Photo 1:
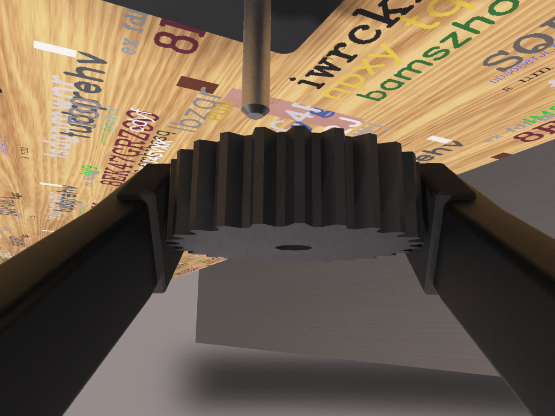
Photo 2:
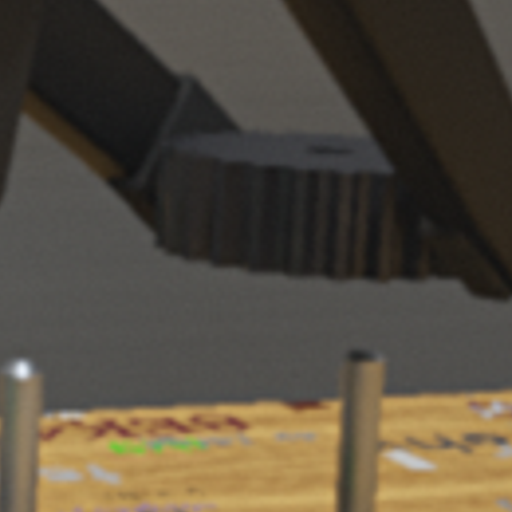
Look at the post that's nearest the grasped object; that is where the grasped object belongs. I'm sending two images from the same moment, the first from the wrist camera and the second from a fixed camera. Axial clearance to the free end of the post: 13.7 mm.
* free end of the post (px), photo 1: (255, 116)
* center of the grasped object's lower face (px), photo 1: (293, 173)
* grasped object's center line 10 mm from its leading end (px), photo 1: (293, 219)
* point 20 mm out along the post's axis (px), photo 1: (253, 201)
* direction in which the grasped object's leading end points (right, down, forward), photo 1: [0.01, -0.97, 0.23]
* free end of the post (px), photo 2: (363, 349)
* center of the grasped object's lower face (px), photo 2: (322, 254)
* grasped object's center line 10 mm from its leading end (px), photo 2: (326, 190)
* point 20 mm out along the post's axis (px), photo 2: (370, 221)
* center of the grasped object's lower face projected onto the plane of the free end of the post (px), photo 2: (317, 340)
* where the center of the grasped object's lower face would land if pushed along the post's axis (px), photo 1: (293, 115)
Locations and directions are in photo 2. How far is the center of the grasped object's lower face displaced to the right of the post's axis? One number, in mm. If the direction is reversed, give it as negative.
-7.1
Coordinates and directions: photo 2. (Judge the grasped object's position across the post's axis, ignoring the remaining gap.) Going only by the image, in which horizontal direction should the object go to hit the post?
Rightward
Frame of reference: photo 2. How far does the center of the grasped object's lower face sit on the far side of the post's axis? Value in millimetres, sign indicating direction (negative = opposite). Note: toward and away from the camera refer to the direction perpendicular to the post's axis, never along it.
4.9
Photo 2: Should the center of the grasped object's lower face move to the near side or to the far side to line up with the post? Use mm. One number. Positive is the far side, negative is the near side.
-4.9
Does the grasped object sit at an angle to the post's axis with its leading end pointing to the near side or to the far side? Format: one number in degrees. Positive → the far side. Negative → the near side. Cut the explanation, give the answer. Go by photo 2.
-1
